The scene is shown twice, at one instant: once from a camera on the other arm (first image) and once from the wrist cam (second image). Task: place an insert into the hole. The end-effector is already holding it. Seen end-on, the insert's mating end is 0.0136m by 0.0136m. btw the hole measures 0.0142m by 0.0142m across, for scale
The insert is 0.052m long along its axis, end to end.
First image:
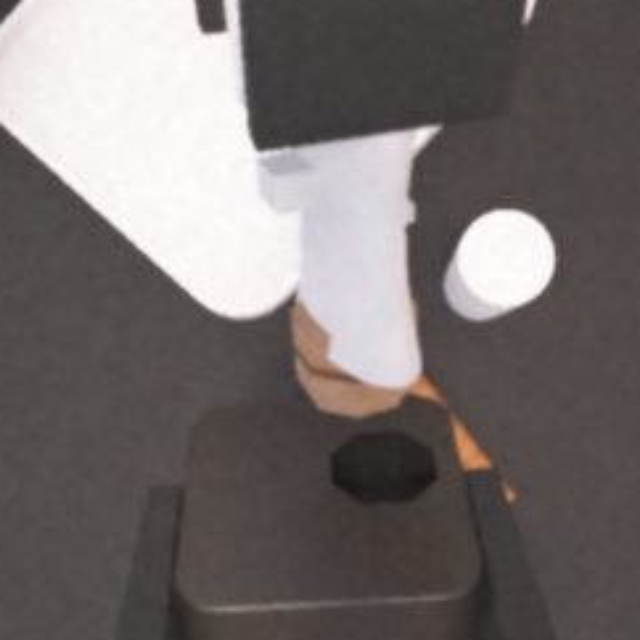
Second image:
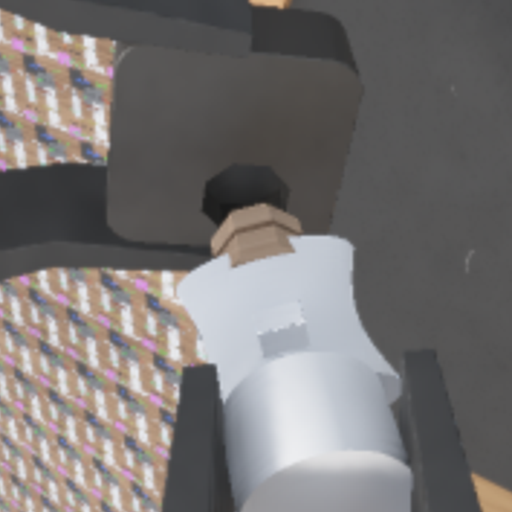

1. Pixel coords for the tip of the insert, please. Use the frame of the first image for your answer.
[357, 386]

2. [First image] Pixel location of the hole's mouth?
[383, 466]

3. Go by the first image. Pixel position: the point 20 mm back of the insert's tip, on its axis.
[350, 236]

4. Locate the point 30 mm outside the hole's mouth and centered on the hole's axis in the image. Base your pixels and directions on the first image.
[384, 272]

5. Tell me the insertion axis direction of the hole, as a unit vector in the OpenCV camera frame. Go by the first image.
[0.04, 0.74, 0.67]

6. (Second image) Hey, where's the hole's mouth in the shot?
[245, 200]

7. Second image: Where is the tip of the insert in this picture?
[256, 237]

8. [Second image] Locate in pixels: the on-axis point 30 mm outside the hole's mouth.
[262, 325]

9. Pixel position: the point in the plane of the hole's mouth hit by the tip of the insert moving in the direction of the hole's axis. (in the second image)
[248, 184]

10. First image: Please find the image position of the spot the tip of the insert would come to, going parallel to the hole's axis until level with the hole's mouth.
[359, 467]

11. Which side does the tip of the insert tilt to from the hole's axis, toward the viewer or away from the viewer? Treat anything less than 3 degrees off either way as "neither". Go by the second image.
neither

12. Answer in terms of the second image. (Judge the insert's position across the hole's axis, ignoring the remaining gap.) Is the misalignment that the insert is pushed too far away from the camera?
No

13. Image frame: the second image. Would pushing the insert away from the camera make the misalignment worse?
No

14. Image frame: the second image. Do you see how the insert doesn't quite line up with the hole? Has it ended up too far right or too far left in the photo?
It's ended up too far right.

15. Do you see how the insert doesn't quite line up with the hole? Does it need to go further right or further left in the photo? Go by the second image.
It needs to go further left.

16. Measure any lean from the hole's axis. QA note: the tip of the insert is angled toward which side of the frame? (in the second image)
Left

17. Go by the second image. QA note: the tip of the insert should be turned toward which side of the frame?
Right

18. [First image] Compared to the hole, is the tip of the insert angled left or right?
Right.

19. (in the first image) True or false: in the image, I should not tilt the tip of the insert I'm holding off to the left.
False
